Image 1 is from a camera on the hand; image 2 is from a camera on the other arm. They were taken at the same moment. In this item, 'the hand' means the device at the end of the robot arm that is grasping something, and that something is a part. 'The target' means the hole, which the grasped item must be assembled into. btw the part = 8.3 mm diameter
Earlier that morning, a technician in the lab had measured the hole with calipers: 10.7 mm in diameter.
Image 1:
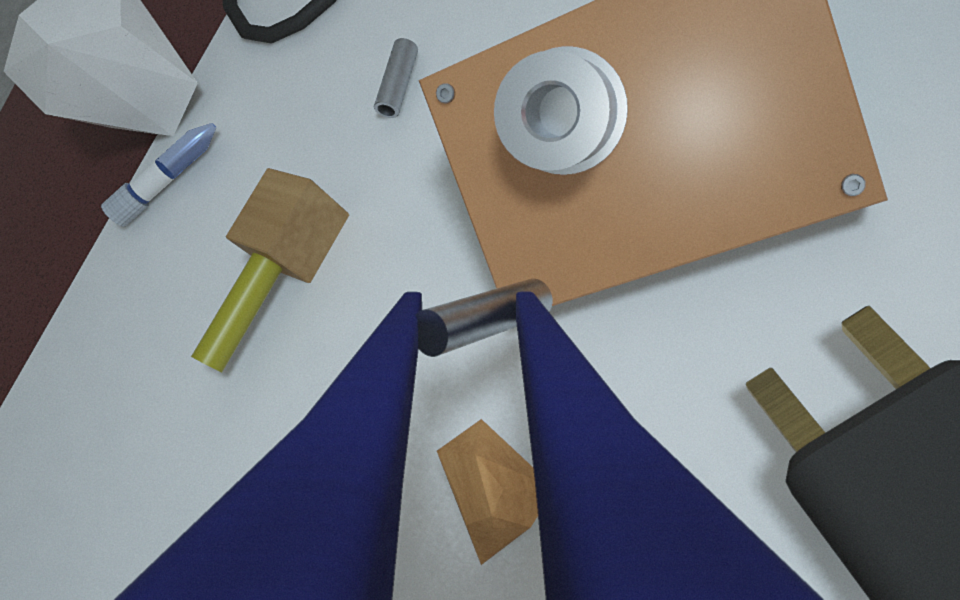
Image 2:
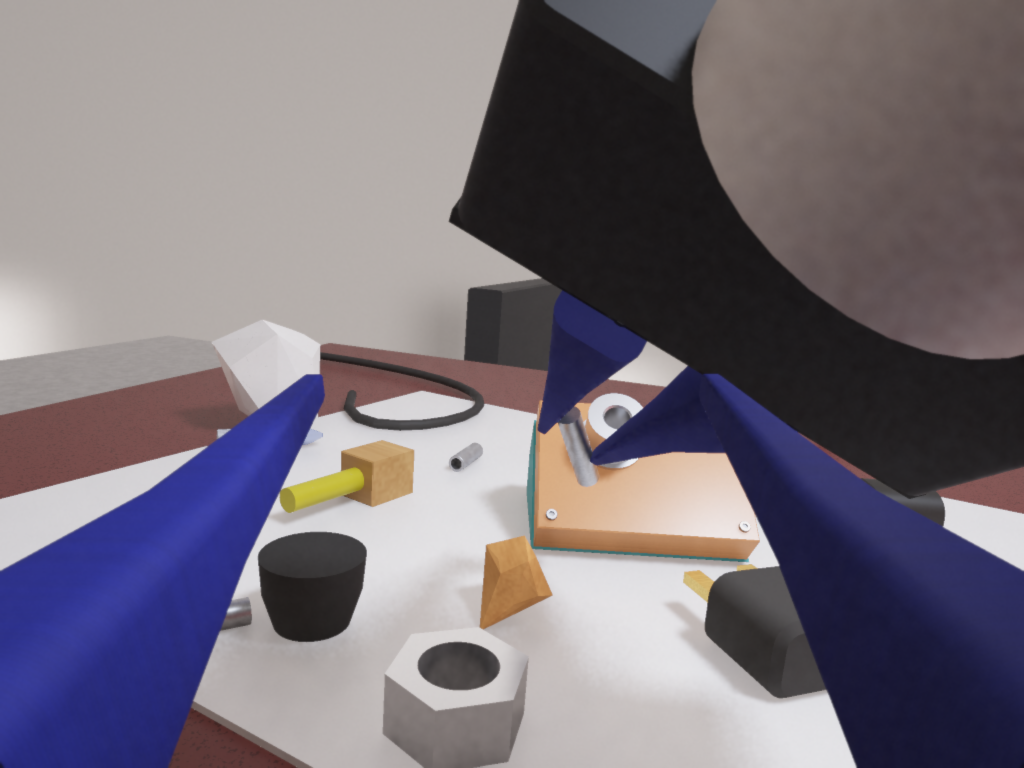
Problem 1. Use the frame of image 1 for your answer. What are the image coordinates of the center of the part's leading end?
(535, 298)
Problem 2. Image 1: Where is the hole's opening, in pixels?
(550, 111)
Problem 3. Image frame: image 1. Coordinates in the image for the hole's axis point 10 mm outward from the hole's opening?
(540, 111)
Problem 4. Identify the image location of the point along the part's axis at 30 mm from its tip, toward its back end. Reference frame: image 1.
(441, 329)
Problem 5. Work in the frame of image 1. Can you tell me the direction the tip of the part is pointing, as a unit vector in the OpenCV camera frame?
[0.61, -0.18, 0.77]
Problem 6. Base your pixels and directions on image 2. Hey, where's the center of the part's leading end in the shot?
(588, 477)
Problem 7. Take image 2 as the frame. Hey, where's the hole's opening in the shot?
(617, 417)
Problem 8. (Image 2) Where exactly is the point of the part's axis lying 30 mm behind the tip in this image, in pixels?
(570, 421)
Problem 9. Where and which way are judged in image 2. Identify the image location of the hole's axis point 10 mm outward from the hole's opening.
(622, 402)
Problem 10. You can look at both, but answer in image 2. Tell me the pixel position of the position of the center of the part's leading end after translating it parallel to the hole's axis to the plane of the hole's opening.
(584, 490)
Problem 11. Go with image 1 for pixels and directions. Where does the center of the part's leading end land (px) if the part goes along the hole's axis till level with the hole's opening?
(543, 289)
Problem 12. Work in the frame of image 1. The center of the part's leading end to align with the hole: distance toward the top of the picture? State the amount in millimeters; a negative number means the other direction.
37.2
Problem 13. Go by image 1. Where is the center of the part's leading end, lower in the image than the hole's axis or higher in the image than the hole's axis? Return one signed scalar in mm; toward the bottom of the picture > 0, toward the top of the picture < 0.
37.2
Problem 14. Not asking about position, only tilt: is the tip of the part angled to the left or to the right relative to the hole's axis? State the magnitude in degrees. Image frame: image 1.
right, 21 degrees
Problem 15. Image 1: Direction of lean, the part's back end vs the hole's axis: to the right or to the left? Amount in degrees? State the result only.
left, 21 degrees
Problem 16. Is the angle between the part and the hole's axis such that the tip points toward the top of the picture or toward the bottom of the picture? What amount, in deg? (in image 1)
down, 1 degree
